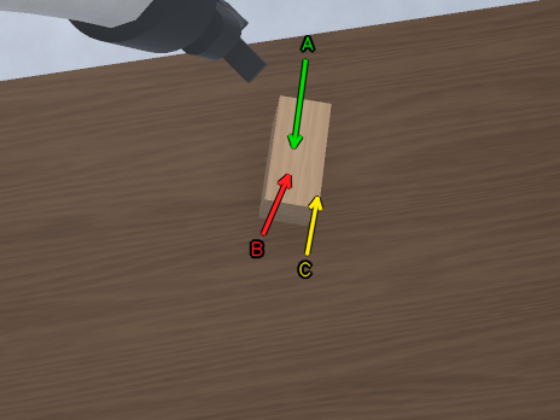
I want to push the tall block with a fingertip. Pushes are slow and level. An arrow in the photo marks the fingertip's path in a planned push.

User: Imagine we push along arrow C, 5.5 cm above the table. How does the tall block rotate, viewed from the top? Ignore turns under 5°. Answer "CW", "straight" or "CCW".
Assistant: CCW
